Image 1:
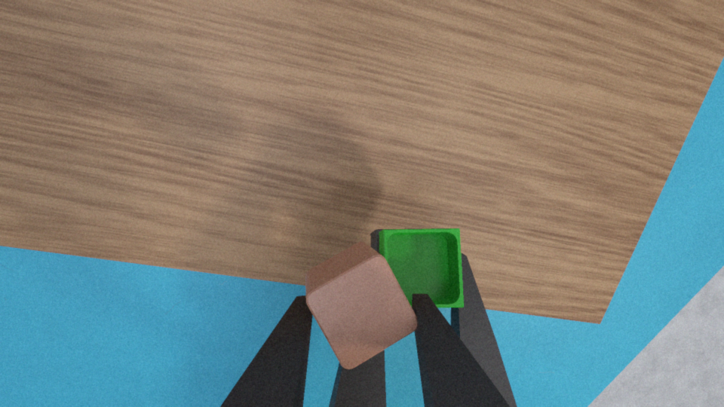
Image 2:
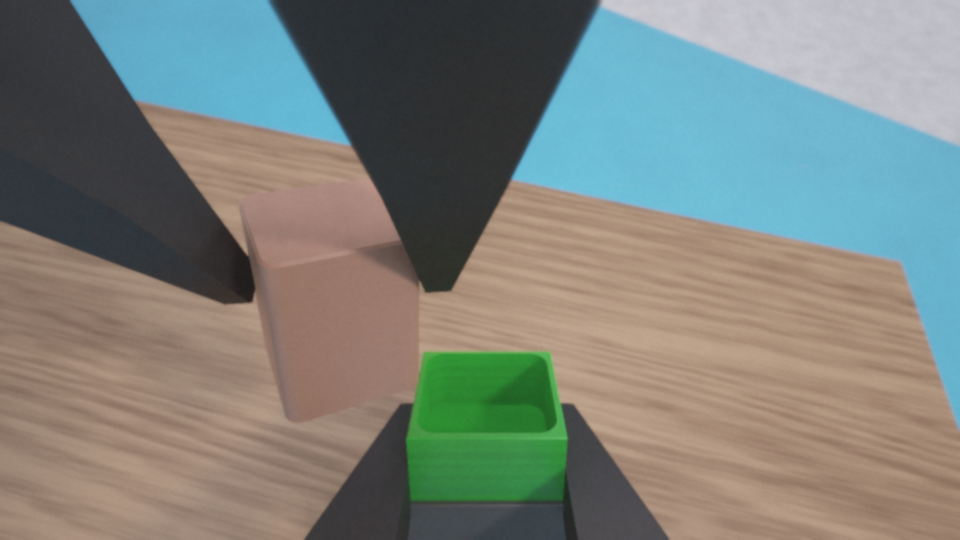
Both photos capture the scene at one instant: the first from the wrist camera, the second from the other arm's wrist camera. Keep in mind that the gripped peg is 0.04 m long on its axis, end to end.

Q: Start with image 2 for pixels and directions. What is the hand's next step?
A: Tilt the gripped peg's tail end 3° left and 10° away from the camera, pivoting on its leading end. Twist it 28° clockwise, as seen from its tail end. Move the gripped peg 36 mm right and 1 mm away from the camera. Then guide it straight in.
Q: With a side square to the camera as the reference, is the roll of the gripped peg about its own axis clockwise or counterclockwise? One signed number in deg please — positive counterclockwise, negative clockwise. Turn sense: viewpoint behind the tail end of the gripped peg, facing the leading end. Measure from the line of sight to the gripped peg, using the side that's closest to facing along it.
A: +12
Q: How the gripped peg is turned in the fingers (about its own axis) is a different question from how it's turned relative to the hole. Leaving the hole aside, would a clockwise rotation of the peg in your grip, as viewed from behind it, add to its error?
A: No
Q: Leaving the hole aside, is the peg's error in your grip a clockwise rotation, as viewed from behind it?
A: No
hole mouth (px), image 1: (423,268)
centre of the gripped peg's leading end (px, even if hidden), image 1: (350,286)
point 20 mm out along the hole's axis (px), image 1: (433,269)
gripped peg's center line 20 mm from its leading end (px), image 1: (356,297)
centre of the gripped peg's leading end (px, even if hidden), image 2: (340,363)
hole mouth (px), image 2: (486,389)
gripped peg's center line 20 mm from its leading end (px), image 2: (334,295)
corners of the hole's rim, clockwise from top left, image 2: (428,353), (545,353), (559,433), (414,433)
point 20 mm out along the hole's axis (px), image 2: (486,321)
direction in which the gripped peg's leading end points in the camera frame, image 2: [-0.07, 0.84, 0.54]
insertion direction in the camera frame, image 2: [0.00, 0.92, 0.40]
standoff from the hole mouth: 12 mm
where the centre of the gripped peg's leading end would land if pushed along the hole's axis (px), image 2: (345,405)
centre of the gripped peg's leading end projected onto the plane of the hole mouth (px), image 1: (349,284)
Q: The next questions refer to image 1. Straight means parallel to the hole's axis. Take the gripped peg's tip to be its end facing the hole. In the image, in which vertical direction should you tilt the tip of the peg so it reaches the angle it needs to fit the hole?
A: Down
